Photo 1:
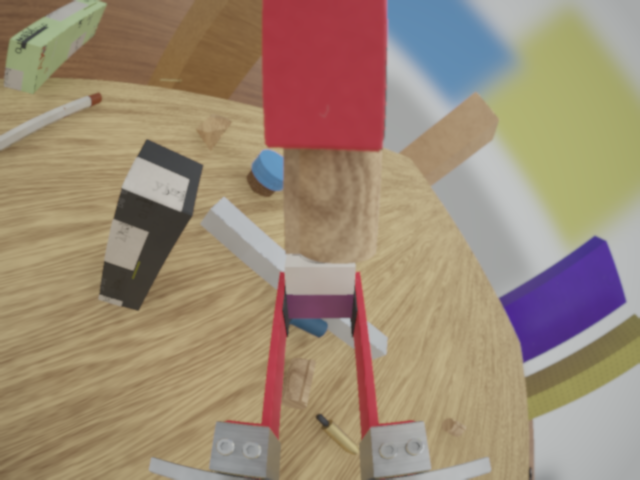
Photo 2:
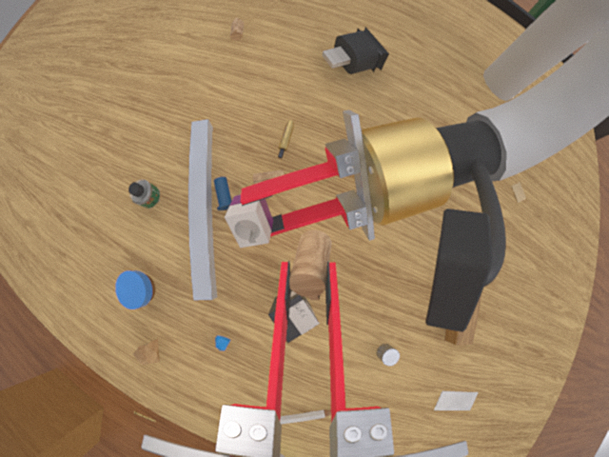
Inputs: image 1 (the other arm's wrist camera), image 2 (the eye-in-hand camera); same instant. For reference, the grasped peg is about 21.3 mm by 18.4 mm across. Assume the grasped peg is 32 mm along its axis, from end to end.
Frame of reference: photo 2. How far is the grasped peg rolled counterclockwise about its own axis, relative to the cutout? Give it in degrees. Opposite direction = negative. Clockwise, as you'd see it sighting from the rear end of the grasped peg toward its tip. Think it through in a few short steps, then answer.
Across its tip, its midline runs from [301, 245] to [330, 239]
Matched to the cutout, that would run from [300, 243] to [331, 241]
So it's rolled about 9° counterclockwise
Answer: 9

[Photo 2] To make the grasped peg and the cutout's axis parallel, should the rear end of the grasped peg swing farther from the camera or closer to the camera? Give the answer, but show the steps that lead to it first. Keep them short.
If it were straight, the grasped peg would be seen about 41° from end-on
It's seen about 43° from end-on
Its rear end leans 43 - 41 = 2° farther from the camera, so its tip points closer to the camera
Answer: closer

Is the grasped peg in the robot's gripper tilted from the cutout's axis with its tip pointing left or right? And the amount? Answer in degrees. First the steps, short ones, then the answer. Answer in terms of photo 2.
Tip at [315, 242]
30 mm back along its center line: [307, 282]
If it were straight, that would be at [316, 281]
The difference has a component of 8.4 px left
At about 1.99 px/mm, that's 8.4 / 1.99 = 4.2 mm
Its rear end leans asin(4.2 / 30) = 8° that way, so its tip points right
Answer: 8 degrees right

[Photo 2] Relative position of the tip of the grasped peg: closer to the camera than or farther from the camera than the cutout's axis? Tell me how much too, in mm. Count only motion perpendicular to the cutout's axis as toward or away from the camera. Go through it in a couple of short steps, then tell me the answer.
Photo 2: tip at [315, 242], cutout at [247, 230]
Photo 1: tip at [336, 248], cutout at [319, 252]
Let g be the gap along the axis, d the offset away from photo 2's camera, and s the offset to the right in photo 2
s ≈ 44.4 mm
In photo 2 it looks -4.8 mm out along the axis: 0.65 g + 0.75 d - 0.14 s = -4.8
In photo 1 it looks 3.9 mm across the axis (right is positive): -0.91 d - 0.41 s = 3.9
Solving: g = 30.2 mm, d = -24.3 mm
Answer: 24.3 mm closer
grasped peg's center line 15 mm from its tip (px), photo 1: [338, 184]
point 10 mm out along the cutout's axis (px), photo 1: [319, 232]
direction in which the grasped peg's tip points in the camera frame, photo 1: [-0.01, 0.95, 0.32]
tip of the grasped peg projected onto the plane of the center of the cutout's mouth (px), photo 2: [315, 212]
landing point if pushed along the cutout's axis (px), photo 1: [333, 337]

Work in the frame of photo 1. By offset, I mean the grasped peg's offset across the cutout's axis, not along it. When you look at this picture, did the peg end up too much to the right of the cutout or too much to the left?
right

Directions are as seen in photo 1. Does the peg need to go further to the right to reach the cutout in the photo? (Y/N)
N
